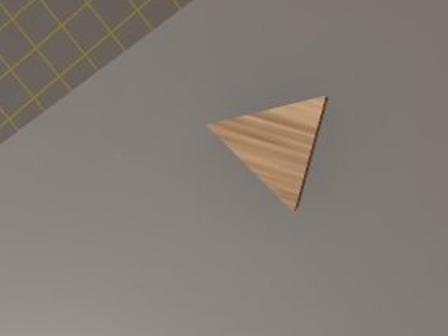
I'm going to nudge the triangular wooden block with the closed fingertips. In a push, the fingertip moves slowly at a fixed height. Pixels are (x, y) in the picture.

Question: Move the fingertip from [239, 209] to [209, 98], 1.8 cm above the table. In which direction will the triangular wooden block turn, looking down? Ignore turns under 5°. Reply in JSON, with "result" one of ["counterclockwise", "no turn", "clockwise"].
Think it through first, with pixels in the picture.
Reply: In the picture, it goes mostly up.
The center of mass is at [278, 144].
The push's line passes left of the center of mass.
Pushing up, left of the center of mass, turns it clockwise.
Answer: {"result": "clockwise"}
